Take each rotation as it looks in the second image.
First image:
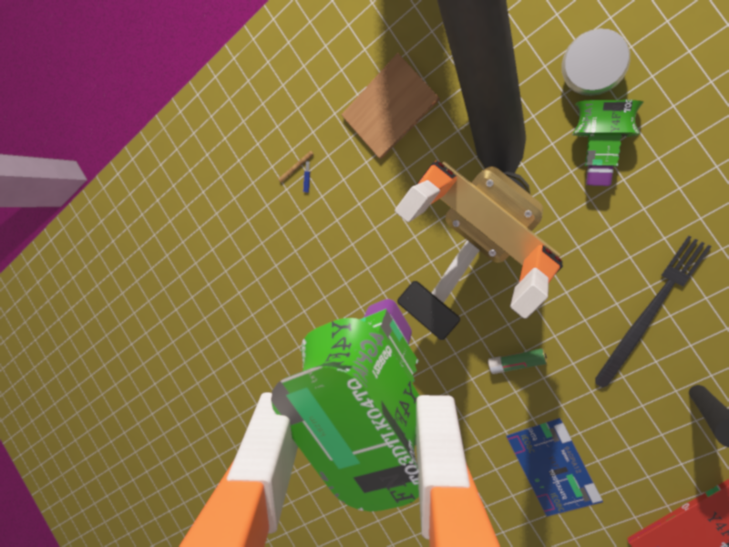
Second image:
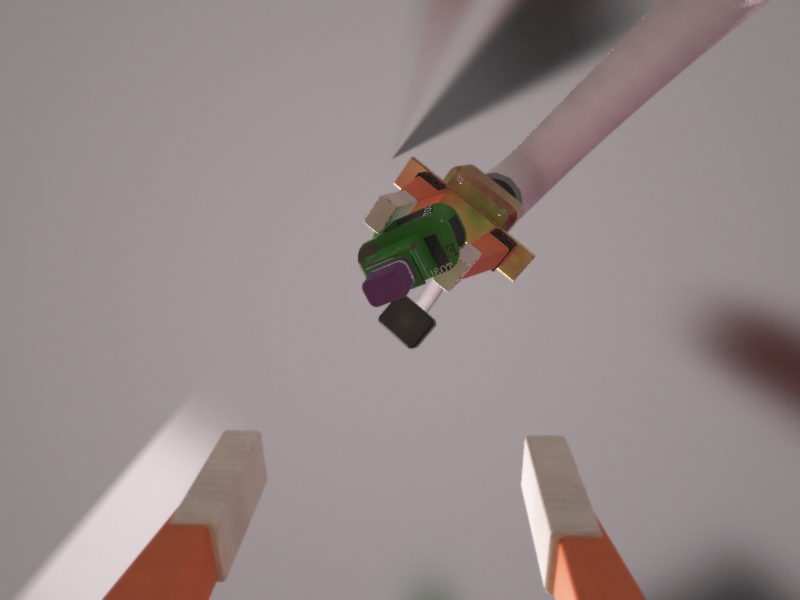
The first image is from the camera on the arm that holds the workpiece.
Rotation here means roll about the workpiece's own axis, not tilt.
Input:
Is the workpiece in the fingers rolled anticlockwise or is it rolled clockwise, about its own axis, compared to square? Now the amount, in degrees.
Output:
29.5 deg clockwise
